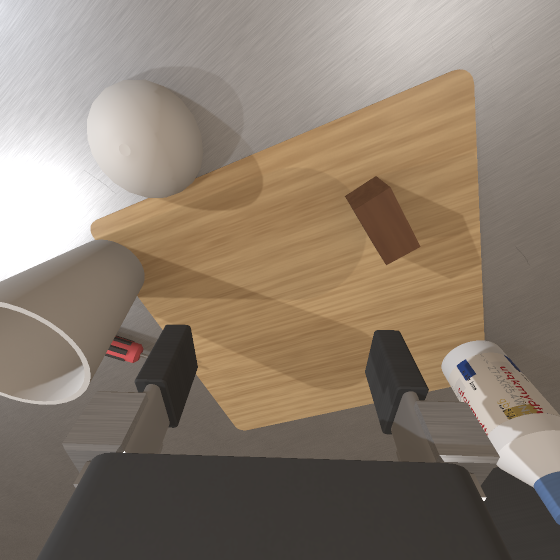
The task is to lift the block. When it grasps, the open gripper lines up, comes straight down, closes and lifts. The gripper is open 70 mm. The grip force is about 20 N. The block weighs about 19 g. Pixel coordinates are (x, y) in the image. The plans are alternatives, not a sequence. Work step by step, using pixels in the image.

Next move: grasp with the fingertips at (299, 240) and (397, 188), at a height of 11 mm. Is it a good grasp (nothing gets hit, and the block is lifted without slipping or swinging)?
Way in: clear.
The fingers overlap it by 20 mm from their tips.
Width at the pads: 25 mm
Once gripped, the pads press on it head-on.
Weight: about 19 g
Center of mass: (381, 220), 15 mm horizontally from the middle of where it's gripped
The pads can hold that.
Answer: Yes.

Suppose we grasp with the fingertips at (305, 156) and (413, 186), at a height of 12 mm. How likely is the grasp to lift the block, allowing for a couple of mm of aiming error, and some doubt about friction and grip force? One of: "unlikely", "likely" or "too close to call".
Way in: clear.
The fingers overlap it by 19 mm from their tips.
They meet a corner or a slope.
That's too steep for friction to hold.
Answer: unlikely
